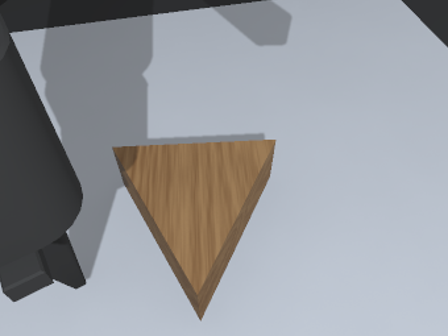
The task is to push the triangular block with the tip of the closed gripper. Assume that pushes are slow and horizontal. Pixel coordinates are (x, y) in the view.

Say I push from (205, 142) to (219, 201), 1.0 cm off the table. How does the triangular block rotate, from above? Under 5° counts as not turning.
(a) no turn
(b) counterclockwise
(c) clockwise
c
